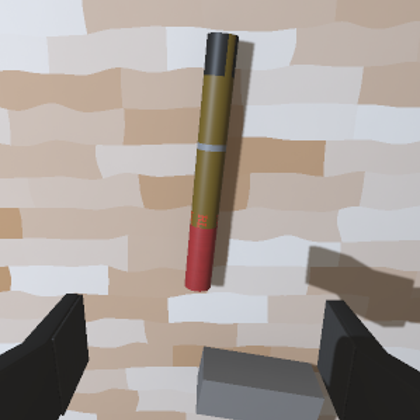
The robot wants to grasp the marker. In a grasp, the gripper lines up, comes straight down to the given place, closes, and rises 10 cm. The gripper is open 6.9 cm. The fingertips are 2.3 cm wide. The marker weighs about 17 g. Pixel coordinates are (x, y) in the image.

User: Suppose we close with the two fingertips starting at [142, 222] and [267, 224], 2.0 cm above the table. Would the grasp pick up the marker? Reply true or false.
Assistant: false
